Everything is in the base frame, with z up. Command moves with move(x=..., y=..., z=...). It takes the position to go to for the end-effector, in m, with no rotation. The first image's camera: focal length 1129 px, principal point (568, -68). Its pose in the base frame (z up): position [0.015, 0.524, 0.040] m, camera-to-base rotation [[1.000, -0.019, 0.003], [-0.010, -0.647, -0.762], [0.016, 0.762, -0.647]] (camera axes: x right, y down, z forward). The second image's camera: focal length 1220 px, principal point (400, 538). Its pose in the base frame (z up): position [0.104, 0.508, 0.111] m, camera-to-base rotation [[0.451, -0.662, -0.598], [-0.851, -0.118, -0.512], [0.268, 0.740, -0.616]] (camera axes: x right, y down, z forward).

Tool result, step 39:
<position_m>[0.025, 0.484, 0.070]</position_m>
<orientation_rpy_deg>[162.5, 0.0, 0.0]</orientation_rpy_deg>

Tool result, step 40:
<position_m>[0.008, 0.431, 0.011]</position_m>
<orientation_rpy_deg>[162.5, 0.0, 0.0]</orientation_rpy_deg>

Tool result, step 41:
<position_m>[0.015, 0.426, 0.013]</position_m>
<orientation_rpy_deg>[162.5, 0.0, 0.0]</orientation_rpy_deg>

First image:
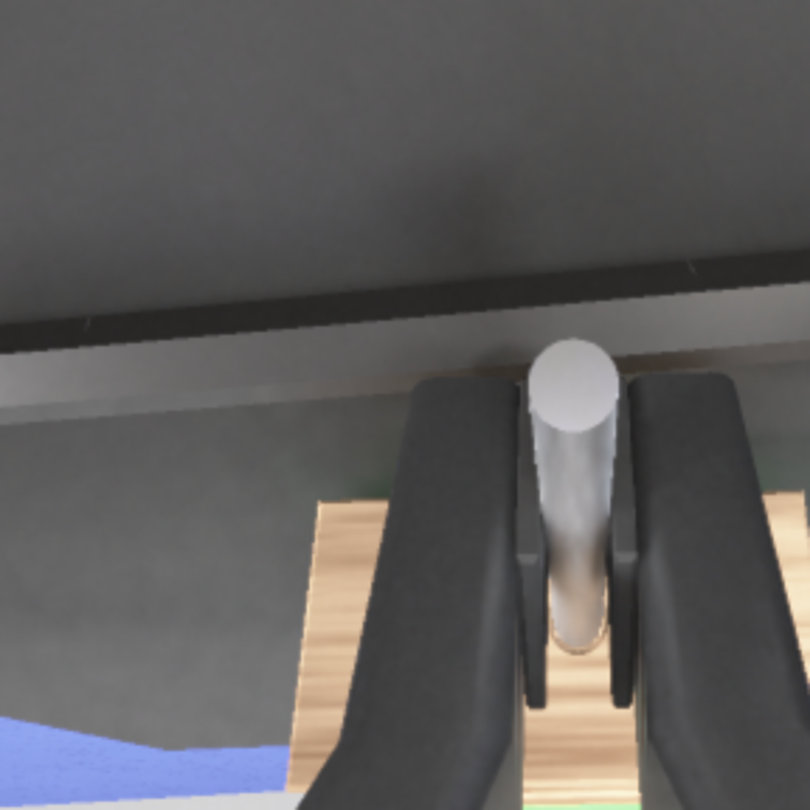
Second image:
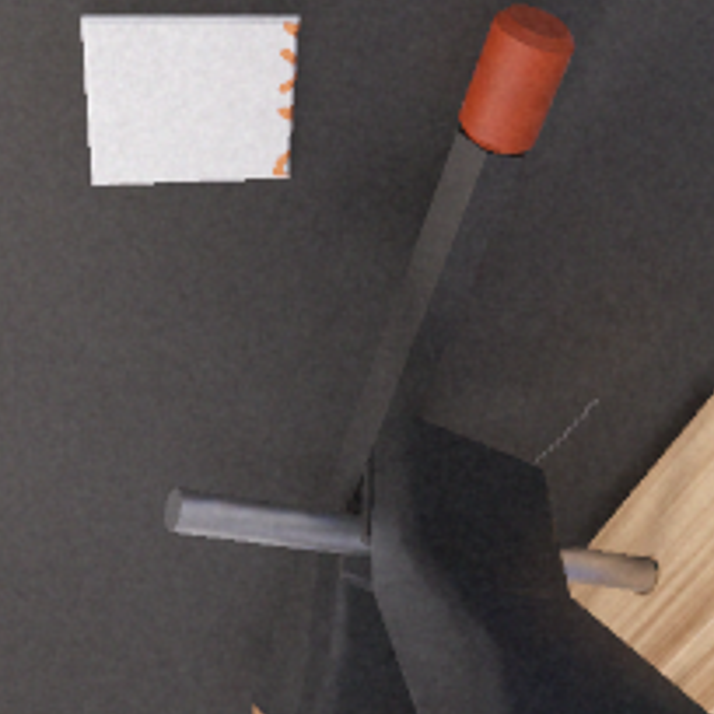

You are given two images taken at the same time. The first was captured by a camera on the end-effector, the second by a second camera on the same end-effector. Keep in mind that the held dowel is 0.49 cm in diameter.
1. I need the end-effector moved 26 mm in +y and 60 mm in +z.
move(x=0.015, y=0.452, z=0.073)
